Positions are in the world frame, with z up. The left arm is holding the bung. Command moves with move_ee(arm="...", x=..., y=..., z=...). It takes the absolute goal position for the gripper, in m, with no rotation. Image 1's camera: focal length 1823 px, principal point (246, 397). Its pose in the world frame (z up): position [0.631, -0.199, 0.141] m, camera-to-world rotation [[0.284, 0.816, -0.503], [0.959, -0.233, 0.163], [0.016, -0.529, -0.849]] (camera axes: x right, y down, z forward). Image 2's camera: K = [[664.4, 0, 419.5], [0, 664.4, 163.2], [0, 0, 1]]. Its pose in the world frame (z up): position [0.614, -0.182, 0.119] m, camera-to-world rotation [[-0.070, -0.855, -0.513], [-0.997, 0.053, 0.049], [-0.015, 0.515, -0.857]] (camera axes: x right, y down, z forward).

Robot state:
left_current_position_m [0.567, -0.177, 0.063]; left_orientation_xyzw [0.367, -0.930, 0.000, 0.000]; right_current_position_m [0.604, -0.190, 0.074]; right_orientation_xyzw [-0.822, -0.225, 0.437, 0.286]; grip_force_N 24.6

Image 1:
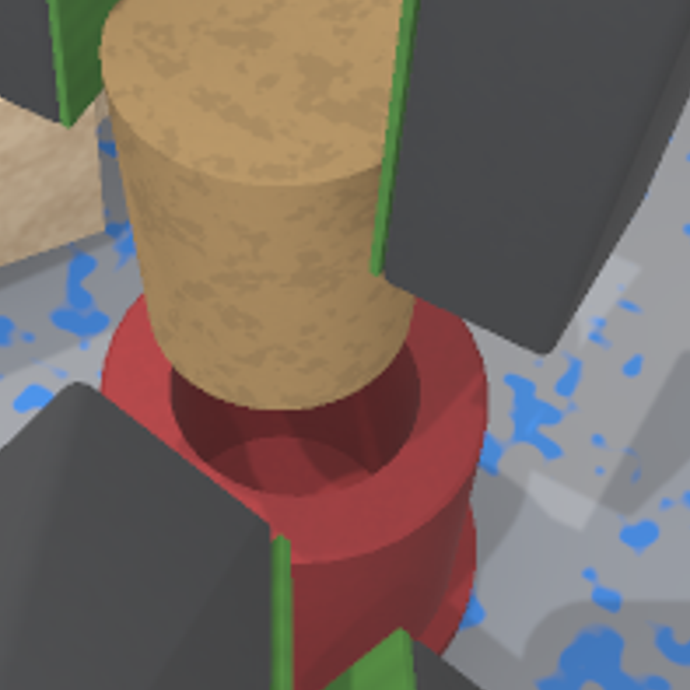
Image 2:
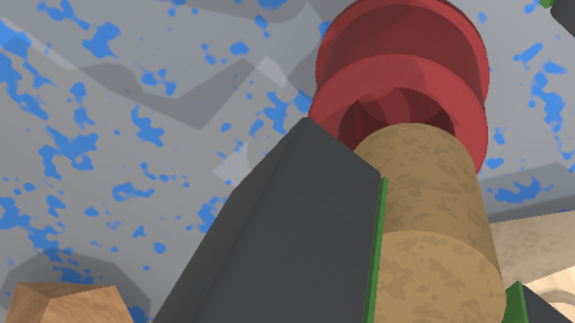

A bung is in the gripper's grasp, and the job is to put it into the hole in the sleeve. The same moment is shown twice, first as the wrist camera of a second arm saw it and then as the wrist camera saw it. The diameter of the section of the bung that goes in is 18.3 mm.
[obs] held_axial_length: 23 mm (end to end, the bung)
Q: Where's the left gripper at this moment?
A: [0.567, -0.177, 0.063]
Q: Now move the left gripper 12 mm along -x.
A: move_ee(arm="left", x=0.555, y=-0.177, z=0.063)
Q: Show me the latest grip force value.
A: 24.6 N
